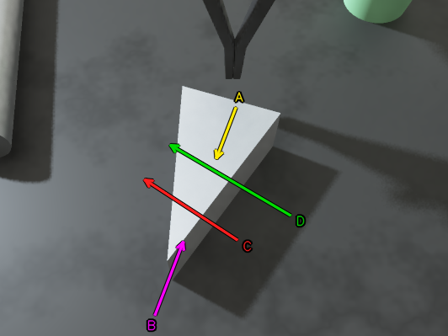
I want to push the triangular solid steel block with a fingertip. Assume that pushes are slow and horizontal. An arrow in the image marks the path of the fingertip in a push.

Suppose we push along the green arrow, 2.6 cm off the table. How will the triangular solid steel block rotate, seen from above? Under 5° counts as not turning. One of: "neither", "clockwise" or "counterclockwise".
clockwise
